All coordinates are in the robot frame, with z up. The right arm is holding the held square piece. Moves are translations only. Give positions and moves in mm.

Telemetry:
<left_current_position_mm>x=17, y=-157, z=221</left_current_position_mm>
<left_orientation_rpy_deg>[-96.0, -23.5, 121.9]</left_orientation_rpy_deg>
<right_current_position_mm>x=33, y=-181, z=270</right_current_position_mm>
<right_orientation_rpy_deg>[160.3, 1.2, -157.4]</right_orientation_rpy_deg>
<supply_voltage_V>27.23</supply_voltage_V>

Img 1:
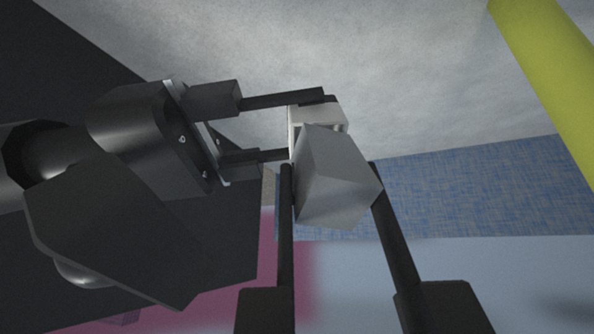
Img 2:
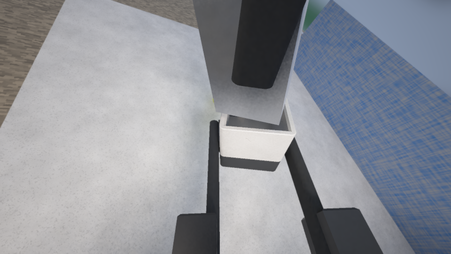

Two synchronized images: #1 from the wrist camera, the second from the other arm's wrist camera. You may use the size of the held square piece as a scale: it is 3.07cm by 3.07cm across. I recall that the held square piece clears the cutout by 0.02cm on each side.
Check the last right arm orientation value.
[160.3, 1.2, -157.4]
